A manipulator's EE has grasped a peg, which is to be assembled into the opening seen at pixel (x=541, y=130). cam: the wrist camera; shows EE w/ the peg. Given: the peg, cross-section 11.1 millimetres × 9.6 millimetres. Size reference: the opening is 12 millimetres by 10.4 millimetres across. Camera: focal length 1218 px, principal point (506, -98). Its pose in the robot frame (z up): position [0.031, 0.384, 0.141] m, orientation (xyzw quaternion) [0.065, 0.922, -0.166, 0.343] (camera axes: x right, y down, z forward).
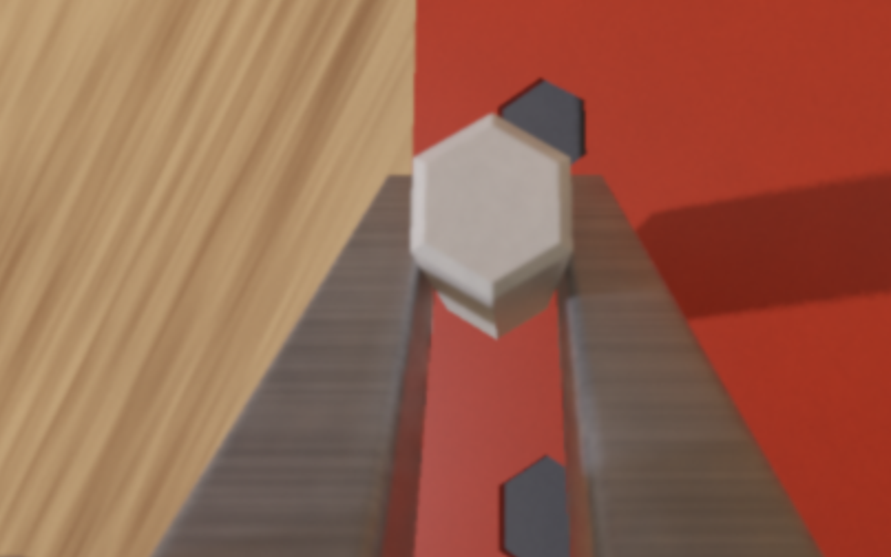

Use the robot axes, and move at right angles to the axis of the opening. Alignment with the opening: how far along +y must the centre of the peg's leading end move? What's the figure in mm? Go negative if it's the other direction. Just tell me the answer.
-16.6

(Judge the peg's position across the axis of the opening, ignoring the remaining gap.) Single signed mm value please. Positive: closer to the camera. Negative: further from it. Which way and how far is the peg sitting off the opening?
5.1

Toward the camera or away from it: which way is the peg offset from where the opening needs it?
Toward

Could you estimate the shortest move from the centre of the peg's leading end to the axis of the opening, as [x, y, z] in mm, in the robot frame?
[-0.3, -16.6, -0.1]

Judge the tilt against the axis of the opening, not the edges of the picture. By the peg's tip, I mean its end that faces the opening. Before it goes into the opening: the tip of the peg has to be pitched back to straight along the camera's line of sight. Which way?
Toward the lens

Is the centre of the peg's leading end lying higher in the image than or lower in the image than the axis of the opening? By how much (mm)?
15.8 mm lower

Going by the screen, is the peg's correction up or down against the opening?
The correction is up on the screen.

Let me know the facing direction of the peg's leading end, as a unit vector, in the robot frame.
[0.65, 0.03, -0.76]

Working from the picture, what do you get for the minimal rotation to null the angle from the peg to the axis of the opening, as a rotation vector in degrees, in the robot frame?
[-2, 21, -1]

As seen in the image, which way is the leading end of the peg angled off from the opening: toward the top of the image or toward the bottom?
bottom

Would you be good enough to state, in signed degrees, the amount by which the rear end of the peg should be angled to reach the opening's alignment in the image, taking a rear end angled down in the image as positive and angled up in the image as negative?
+8°
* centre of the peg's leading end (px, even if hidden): (497, 279)
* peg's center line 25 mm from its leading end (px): (495, 250)
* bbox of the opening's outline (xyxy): [497, 79, 586, 181]
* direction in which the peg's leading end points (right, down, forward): [0.00, 0.38, 0.93]
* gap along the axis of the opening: 12.6 mm
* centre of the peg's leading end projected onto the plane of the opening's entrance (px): (540, 286)
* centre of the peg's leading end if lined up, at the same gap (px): (500, 110)
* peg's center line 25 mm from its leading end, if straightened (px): (383, 262)
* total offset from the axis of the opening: 16.6 mm
